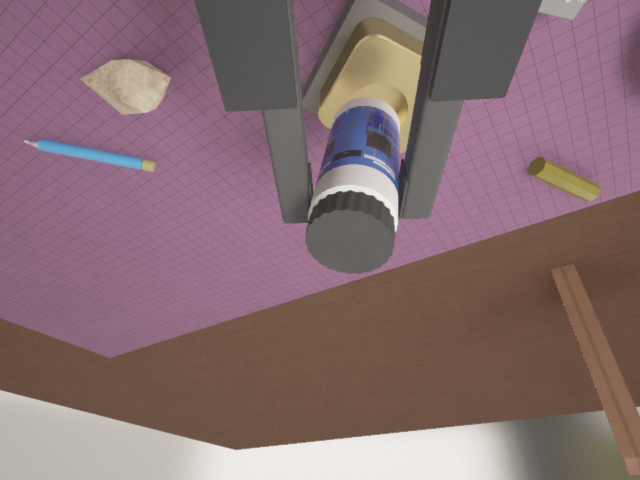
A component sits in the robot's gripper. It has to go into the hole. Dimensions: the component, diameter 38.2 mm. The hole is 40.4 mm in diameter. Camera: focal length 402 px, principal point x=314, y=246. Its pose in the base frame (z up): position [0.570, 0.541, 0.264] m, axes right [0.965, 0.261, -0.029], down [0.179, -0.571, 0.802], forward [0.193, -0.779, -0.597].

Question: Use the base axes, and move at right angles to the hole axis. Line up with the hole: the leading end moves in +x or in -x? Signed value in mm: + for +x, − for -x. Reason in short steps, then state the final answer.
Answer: Move right ≈ 6.9 mm, along [0.90, 0.44, 0.00]
Move away from the camera ≈ 14.7 mm, along [0.44, -0.90, 0.00]
x: 6.9 × 0.9 + 14.7 × 0.44 = 12.7 mm
So: 12.7

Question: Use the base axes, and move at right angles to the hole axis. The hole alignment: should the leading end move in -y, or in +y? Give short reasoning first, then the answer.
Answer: Move right ≈ 6.9 mm, along [0.90, 0.44, 0.00]
Move away from the camera ≈ 14.7 mm, along [0.44, -0.90, 0.00]
y: 6.9 × 0.44 + 14.7 × -0.9 = -10.2 mm
So: -y

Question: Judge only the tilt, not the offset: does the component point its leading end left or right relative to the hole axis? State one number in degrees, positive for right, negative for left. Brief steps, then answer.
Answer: Leading end at x=366, y=127
50 mm back along its center line: x=358, y=179
If it were straight, that would be at x=370, y=191
The difference has a component of 10.9 px left
At about 2.07 px/mm, that's 10.9 / 2.07 = 5.3 mm
Its rear end leans asin(5.3 / 50) = 6° that way, so its leading end points right
So: 6

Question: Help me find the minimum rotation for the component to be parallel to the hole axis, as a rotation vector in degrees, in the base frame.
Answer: [6, 10, 0]

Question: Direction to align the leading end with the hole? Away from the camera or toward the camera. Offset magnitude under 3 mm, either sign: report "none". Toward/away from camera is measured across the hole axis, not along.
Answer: away

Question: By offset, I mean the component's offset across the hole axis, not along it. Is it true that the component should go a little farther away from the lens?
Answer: Yes

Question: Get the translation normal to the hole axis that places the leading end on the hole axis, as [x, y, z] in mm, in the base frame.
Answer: [12.6, -10.2, 0.0]

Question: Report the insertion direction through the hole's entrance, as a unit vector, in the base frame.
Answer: [0.00, 0.00, -1.00]

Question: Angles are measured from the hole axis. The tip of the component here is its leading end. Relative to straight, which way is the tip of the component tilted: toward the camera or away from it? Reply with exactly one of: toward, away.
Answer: away

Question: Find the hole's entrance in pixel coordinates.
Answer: x=376, y=112

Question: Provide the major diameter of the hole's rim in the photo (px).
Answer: 64 px

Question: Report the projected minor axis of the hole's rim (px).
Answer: 53 px

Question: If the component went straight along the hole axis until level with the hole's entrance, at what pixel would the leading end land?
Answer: x=363, y=93

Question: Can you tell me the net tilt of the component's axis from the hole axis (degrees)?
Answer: 11°

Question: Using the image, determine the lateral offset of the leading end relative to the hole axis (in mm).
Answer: 16.2 mm
